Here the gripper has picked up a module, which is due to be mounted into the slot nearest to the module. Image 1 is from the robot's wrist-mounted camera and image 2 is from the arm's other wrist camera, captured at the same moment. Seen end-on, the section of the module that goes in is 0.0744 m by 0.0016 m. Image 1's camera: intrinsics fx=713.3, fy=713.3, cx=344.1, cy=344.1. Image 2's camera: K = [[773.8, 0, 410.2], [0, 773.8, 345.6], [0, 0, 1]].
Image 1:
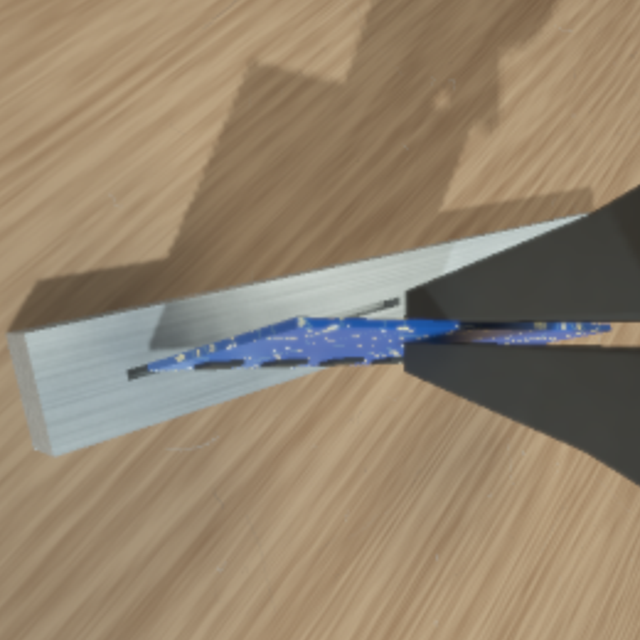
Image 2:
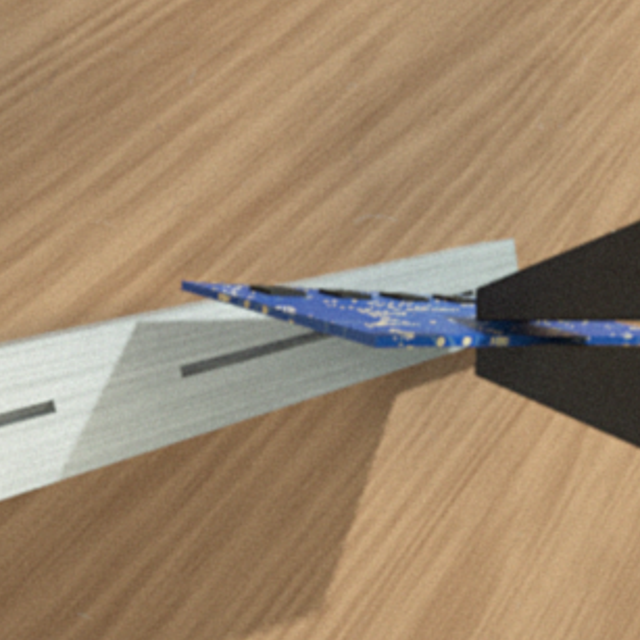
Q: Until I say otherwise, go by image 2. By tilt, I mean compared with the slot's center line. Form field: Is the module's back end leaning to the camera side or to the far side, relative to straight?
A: The back end leans 2° to the far side.
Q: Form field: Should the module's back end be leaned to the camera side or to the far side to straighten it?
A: The back end should be leaned 2° to the camera side.
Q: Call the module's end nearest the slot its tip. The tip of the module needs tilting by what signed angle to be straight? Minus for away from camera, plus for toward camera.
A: -2°
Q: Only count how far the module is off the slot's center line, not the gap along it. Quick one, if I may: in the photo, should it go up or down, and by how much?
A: Down, 6.8 mm
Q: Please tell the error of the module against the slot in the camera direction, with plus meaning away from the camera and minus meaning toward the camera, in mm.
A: -2.6 mm
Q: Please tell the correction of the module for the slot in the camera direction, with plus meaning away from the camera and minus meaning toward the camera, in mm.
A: +2.6 mm
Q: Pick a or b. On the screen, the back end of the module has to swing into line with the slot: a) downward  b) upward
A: b
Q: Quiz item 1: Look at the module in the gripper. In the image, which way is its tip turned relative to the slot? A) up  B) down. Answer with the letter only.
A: A
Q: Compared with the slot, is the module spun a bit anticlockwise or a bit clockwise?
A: clockwise
